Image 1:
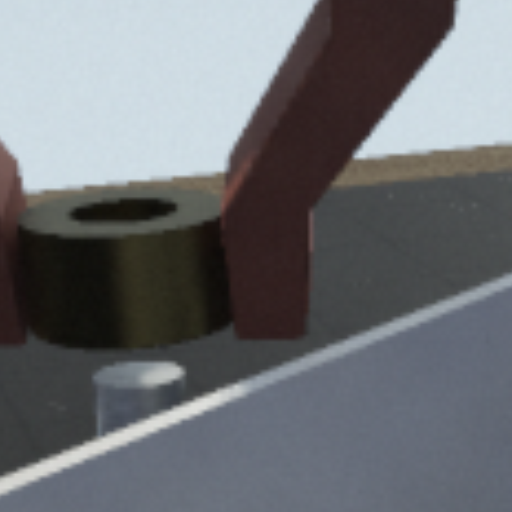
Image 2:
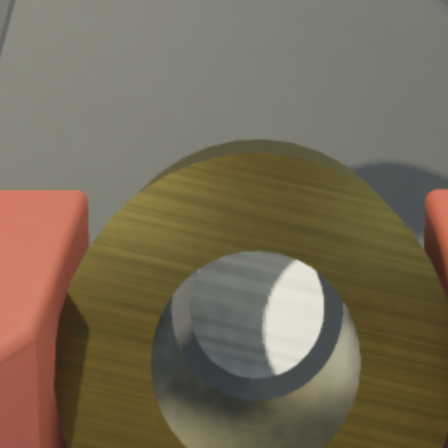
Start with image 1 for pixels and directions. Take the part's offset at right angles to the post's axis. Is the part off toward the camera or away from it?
away

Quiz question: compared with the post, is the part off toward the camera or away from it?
Away from it

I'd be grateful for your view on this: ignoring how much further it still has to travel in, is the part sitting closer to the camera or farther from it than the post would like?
farther
